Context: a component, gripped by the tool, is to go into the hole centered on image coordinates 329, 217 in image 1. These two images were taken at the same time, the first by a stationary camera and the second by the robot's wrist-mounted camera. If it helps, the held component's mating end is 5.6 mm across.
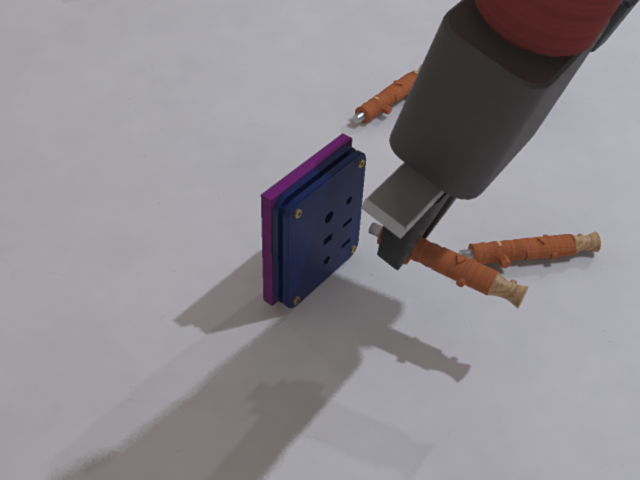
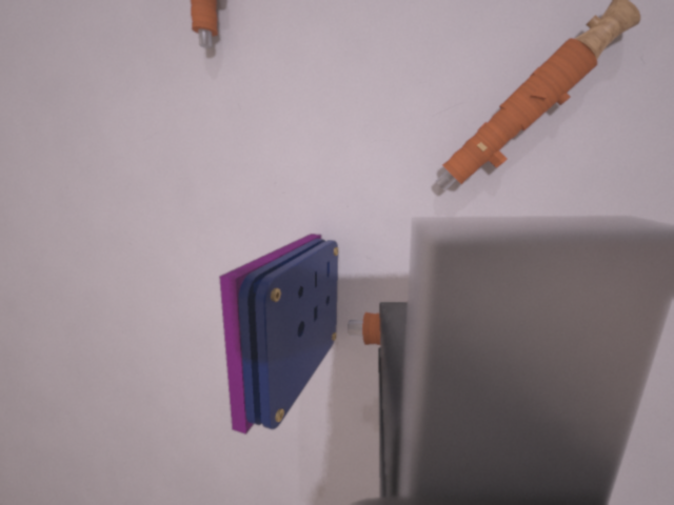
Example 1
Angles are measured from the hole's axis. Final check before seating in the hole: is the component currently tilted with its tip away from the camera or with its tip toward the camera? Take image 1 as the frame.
It is tilted with its tip 8° toward the camera.

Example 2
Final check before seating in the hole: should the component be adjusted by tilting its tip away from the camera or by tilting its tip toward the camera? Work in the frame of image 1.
It should be adjusted by tilting its tip 8° away from the camera.

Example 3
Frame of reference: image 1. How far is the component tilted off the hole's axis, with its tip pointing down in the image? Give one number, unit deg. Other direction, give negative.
+4

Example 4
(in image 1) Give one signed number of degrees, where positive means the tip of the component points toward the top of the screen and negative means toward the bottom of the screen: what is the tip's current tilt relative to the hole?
-4

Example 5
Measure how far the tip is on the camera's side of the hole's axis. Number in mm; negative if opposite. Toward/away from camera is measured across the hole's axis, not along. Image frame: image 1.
-2.4

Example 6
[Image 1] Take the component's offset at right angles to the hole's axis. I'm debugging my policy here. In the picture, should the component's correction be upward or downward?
Downward

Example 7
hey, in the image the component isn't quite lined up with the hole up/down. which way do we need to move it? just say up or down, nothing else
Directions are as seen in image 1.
down
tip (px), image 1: (371, 227)
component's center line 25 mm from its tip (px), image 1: (420, 250)
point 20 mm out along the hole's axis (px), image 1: (363, 236)
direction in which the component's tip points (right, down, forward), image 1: [-0.86, -0.41, 0.31]
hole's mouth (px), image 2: (301, 329)
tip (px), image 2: (349, 327)
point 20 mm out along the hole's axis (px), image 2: (350, 339)
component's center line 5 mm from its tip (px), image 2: (363, 328)
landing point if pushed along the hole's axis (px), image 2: (299, 318)
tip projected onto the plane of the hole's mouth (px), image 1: (336, 208)
